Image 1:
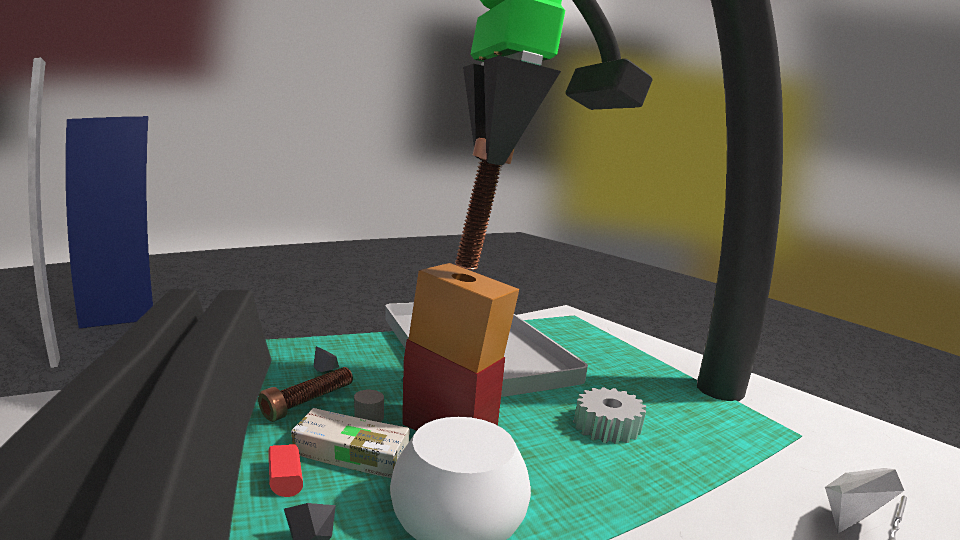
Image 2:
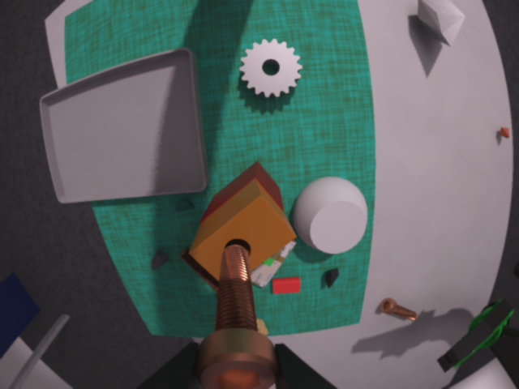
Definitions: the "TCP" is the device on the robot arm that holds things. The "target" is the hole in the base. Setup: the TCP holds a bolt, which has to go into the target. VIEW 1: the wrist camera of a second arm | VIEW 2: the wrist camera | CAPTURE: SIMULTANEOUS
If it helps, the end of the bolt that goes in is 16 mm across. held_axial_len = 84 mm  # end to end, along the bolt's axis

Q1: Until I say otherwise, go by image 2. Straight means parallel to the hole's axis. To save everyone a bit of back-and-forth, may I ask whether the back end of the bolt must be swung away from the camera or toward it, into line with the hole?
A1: Away
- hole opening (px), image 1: x=463, y=277
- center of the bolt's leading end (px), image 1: x=466, y=265
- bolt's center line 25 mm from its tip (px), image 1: x=474, y=229
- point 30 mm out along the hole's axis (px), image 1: x=472, y=234
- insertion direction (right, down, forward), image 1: [-0.19, 0.94, 0.29]
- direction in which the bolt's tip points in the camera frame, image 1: [-0.23, 0.93, 0.29]
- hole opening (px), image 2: x=237, y=250
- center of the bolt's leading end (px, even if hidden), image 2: x=235, y=256
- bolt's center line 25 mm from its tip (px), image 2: x=235, y=279
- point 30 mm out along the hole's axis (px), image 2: x=237, y=278
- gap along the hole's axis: 8.0 mm
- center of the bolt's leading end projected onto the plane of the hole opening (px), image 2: x=235, y=250
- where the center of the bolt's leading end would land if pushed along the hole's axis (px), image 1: x=464, y=276

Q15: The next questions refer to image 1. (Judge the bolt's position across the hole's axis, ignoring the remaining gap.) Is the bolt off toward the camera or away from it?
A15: away

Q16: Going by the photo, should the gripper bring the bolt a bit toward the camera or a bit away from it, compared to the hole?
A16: A bit toward the camera, 1.5 mm.

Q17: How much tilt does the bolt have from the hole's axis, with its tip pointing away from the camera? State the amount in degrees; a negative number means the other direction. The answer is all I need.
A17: 0
